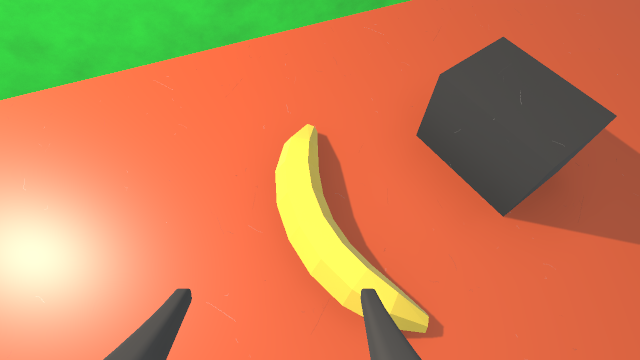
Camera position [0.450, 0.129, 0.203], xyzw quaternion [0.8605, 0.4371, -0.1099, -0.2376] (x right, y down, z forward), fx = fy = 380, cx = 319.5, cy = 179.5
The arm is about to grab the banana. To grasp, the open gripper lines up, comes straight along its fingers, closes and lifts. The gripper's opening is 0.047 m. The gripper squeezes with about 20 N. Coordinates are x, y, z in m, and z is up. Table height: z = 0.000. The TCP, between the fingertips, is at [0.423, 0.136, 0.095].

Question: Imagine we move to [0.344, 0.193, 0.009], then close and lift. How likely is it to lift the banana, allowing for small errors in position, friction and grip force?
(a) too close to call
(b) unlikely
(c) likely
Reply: a
